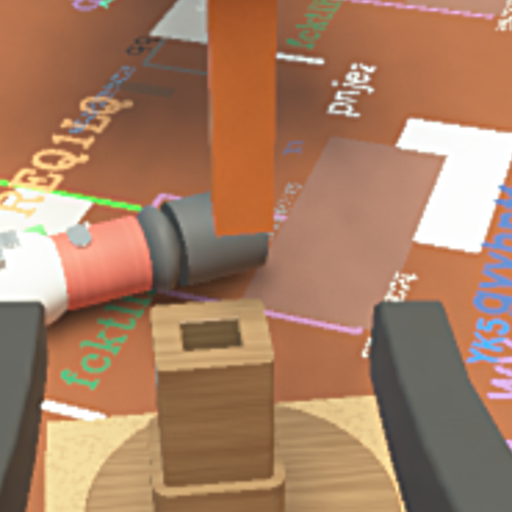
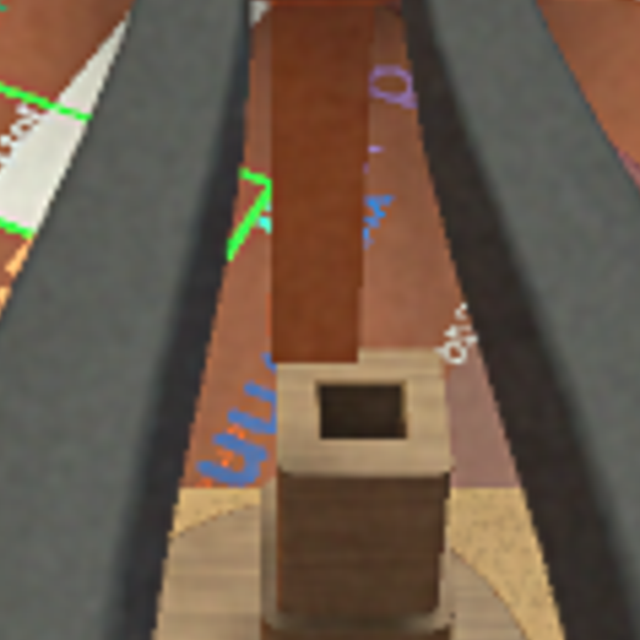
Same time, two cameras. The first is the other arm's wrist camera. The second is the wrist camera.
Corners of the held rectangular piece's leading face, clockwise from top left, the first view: [211, 210], [267, 205], [273, 231], [215, 236]
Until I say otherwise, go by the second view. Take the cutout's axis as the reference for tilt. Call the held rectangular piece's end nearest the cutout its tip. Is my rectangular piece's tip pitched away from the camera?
No.
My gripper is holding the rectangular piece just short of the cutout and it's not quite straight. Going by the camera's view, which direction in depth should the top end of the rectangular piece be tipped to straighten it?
Toward the camera
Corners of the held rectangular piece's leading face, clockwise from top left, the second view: [269, 314], [355, 314], [358, 364], [270, 364]
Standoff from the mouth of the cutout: 18 mm
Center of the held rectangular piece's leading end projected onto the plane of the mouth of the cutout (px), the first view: [242, 310]
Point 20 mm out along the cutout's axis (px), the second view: [368, 287]
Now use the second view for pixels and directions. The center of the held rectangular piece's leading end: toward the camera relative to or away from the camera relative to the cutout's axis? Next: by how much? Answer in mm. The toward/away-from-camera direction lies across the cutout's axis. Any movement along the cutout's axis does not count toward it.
6 mm toward
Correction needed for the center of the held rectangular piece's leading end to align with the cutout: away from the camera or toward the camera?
Away
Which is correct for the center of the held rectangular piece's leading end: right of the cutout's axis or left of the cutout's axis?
Left
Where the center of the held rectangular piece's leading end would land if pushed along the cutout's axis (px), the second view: [310, 449]
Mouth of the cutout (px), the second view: [361, 408]
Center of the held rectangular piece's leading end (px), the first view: [241, 220]
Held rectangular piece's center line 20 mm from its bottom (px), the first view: [241, 114]
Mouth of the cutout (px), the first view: [210, 333]
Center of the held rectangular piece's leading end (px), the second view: [313, 339]
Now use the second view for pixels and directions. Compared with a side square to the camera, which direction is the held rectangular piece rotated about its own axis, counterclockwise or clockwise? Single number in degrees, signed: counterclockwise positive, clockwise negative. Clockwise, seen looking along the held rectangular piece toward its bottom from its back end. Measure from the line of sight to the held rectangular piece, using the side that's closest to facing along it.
2.6
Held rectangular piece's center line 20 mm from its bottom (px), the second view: [317, 194]
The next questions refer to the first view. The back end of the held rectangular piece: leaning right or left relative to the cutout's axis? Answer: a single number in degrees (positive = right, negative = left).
0.2
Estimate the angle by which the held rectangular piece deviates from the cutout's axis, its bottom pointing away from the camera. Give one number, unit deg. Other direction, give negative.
3.2
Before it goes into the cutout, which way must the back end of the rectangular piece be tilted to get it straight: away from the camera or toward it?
The back end must be tilted 3.2° away from the camera.
